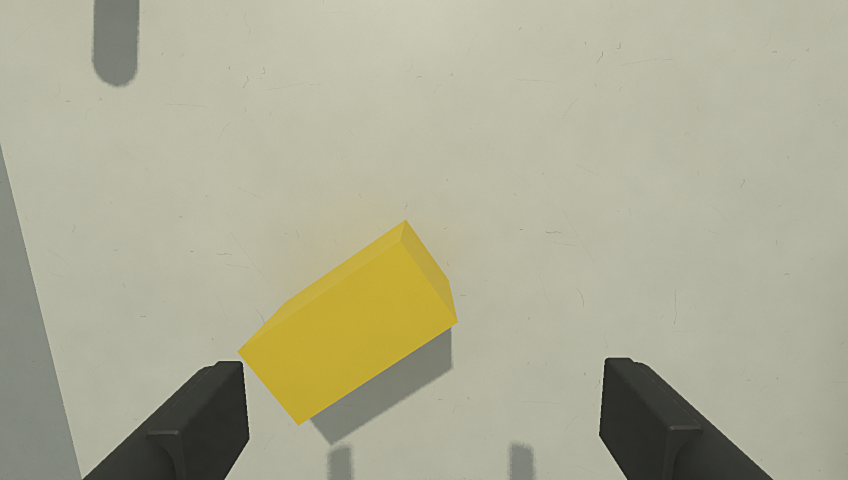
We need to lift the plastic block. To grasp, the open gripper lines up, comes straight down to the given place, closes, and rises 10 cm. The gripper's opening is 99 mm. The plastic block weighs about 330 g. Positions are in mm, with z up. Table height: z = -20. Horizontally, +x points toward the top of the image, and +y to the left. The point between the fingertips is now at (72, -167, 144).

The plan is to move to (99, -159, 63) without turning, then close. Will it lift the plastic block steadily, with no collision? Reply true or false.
false

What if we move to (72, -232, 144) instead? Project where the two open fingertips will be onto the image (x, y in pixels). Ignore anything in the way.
(476, 399) and (827, 396)

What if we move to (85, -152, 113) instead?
(236, 317) and (522, 315)

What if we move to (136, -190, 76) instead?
(356, 165) and (598, 163)

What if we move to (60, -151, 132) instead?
(214, 414) and (531, 411)

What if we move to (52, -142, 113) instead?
(214, 404) and (489, 401)

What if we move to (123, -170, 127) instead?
(265, 213) and (597, 210)

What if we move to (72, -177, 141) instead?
(285, 395) and (630, 392)

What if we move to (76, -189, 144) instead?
(325, 390) and (680, 387)
